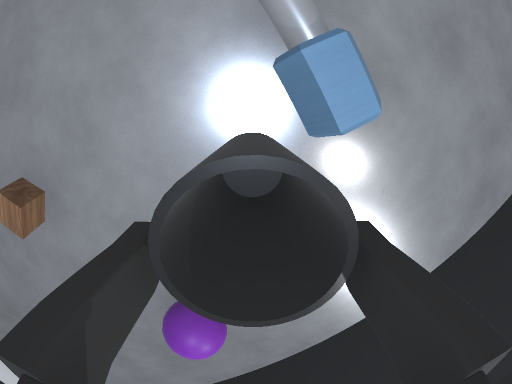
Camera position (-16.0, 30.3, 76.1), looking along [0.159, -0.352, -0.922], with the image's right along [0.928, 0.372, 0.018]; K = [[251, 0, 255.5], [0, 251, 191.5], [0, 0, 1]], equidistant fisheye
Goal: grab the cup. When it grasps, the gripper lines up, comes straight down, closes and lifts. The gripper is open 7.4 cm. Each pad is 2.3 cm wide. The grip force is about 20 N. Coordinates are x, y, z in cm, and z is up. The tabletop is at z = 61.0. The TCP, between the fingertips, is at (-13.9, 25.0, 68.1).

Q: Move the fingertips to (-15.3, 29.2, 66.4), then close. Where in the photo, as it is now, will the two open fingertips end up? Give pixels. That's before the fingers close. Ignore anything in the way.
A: (165, 129) and (347, 129)

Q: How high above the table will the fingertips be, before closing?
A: 5.4 cm

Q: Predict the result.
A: It slips out as the fingers close.

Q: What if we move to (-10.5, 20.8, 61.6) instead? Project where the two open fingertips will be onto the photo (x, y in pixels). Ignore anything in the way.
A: (222, 254) and (323, 252)

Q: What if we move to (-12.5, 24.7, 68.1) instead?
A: (191, 262) and (363, 258)
